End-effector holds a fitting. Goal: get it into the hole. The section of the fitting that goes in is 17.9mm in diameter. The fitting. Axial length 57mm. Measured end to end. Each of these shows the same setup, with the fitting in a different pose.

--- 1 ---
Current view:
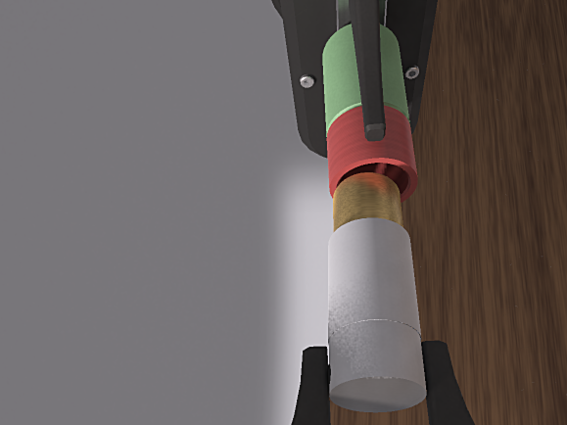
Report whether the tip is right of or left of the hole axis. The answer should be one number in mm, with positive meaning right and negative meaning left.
-2.1
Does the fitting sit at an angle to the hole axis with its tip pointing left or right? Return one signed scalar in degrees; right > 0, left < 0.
1.3
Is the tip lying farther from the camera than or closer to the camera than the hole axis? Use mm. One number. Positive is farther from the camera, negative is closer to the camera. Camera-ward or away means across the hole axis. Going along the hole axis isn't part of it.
-1.3
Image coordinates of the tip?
[366, 195]

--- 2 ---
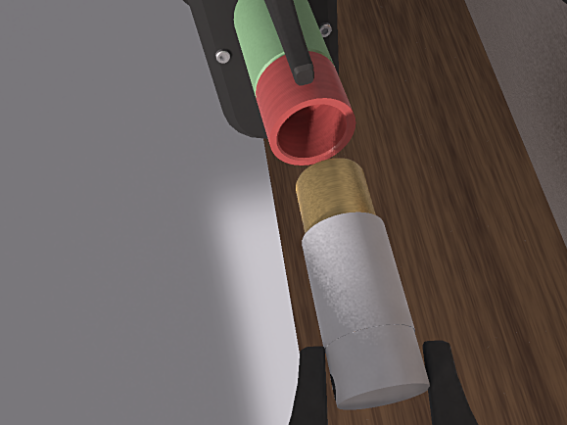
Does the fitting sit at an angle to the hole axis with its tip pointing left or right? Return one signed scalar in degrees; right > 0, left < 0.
4.4
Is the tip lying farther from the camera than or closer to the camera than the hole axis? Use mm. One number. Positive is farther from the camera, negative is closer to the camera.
-0.1
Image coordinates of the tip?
[329, 179]

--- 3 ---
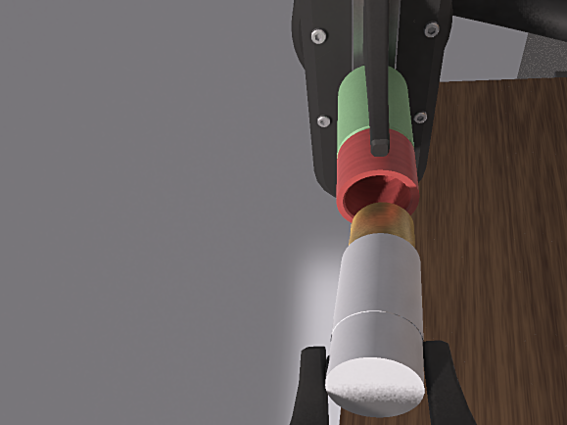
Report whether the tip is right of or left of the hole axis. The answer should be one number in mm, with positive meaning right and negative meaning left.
1.0
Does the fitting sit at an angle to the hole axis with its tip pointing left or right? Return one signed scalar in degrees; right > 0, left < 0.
3.5
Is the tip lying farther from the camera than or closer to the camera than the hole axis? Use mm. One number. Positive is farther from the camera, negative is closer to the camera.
1.7
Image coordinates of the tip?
[382, 227]

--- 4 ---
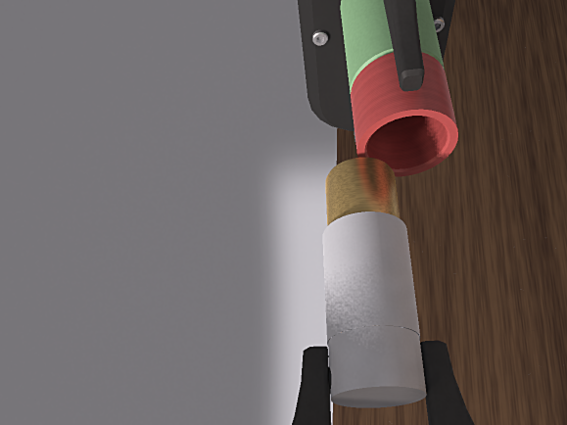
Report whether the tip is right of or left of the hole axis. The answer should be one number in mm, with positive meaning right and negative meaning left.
-12.6
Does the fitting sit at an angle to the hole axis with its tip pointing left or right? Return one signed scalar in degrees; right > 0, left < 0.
1.4
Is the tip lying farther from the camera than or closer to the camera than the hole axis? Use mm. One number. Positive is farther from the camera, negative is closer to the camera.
7.5
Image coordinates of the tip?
[359, 178]

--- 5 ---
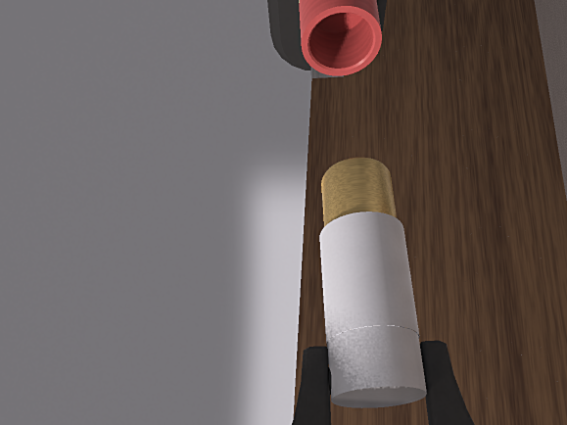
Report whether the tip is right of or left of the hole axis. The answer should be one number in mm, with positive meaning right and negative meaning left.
0.0
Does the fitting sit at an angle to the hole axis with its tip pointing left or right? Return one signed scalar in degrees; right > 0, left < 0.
0.0
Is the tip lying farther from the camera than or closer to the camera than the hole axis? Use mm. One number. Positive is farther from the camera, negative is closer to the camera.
0.0
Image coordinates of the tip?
[355, 178]

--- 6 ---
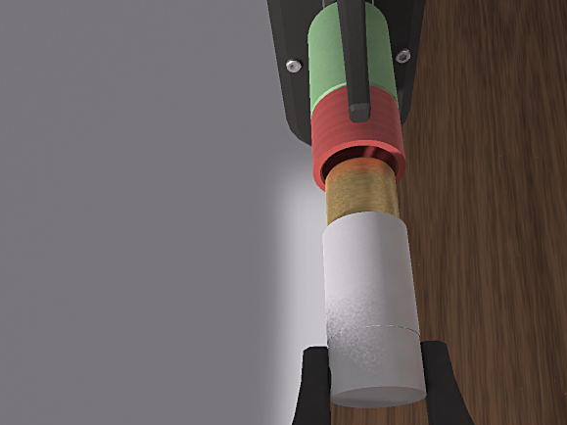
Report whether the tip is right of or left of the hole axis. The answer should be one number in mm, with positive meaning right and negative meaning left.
0.0
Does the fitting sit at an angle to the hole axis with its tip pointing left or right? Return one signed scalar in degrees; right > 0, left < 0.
0.0
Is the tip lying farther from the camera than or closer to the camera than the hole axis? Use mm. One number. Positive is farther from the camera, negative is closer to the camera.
0.0
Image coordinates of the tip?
[359, 178]

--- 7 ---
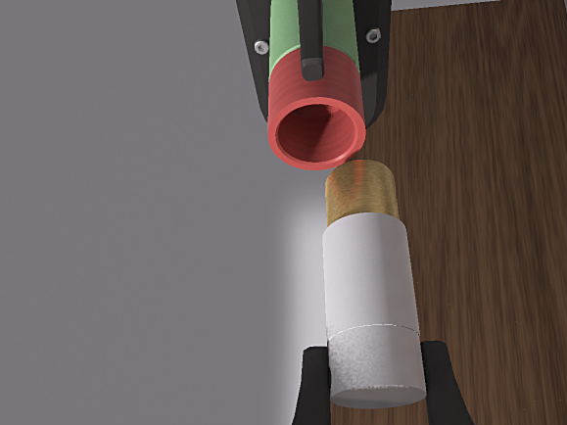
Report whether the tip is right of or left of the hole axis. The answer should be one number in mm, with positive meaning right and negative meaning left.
10.1
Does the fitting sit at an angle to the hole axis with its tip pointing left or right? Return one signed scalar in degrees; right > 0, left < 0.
-0.1
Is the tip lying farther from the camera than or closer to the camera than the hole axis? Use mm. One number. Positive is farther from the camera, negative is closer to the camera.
11.8
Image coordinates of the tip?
[359, 181]

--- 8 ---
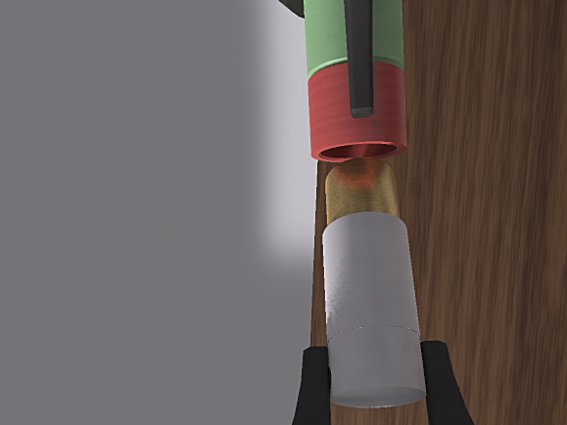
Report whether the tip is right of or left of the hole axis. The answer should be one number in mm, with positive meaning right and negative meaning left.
0.0
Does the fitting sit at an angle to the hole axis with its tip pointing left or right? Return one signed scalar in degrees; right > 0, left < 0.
-1.9
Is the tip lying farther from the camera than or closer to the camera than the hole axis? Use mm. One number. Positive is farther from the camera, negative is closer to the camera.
2.1
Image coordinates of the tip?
[359, 178]
